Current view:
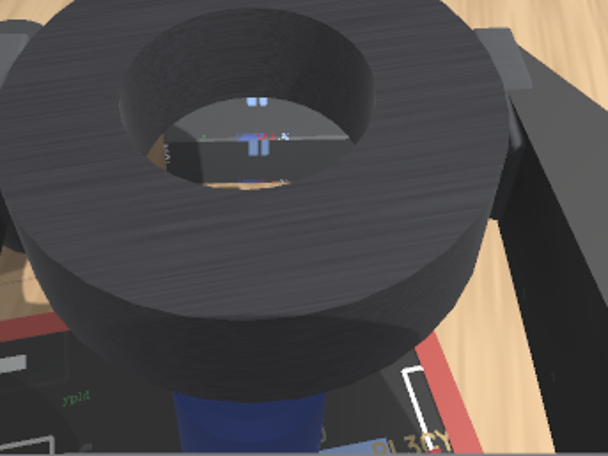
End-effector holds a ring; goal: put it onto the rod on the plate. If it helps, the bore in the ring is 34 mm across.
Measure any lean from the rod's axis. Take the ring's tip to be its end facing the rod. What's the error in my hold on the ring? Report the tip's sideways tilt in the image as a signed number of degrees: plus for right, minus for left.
1.8°
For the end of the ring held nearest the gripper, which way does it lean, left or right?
left
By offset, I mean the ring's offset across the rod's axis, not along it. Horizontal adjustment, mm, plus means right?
-0.7 mm
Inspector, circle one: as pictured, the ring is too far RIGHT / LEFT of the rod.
Right
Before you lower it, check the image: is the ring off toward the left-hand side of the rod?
No
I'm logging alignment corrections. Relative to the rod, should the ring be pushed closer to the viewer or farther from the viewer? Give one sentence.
It should be pushed closer to the viewer.
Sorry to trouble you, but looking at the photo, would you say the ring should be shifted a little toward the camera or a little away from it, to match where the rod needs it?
toward
